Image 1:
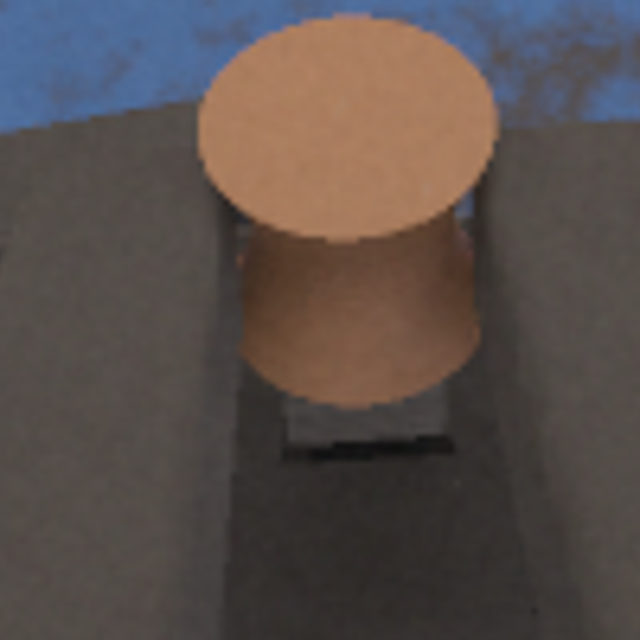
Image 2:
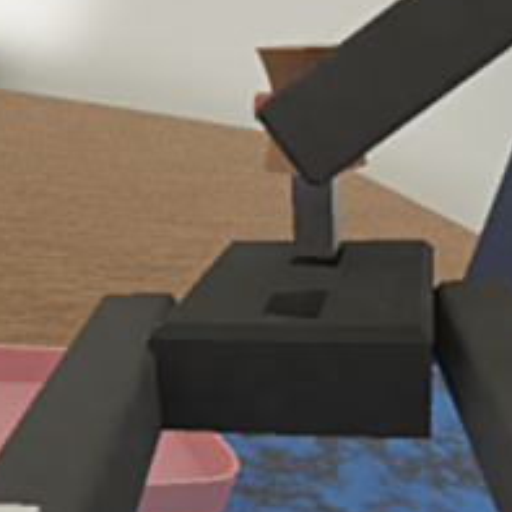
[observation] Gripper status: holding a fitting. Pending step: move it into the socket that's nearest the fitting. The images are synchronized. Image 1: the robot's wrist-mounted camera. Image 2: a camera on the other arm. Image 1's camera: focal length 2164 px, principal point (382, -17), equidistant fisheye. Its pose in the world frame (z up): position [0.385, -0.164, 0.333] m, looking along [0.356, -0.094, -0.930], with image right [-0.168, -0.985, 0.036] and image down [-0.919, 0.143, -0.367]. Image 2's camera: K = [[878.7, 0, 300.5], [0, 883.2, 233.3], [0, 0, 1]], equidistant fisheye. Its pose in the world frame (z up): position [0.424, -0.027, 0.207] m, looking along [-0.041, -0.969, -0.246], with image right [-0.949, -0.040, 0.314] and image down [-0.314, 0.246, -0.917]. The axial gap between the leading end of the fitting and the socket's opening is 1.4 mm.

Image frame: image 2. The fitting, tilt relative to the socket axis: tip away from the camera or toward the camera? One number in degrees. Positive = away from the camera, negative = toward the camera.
0
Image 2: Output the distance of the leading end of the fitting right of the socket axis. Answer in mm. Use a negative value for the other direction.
0.0
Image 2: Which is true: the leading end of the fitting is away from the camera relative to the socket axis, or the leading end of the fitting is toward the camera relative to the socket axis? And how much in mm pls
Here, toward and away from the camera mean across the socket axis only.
0.0 mm
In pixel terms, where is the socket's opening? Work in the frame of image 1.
(365, 412)
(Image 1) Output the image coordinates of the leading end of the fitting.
(364, 403)
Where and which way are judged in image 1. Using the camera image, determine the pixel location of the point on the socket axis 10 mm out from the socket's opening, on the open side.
(360, 343)
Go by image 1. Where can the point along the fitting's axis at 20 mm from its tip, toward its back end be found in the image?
(355, 255)
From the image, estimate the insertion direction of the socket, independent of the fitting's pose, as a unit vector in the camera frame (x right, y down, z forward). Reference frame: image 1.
[0.03, 0.67, 0.74]
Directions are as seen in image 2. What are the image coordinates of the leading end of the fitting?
(317, 248)
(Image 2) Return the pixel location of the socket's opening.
(318, 256)
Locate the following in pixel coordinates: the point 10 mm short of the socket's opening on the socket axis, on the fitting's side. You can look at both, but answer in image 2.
(315, 200)
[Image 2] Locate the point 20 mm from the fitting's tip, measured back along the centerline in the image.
(313, 133)
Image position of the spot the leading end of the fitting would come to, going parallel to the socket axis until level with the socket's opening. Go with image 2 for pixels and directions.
(318, 256)
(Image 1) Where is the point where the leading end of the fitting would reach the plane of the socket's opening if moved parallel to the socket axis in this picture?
(365, 412)
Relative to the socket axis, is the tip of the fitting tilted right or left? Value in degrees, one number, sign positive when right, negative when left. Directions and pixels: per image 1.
0
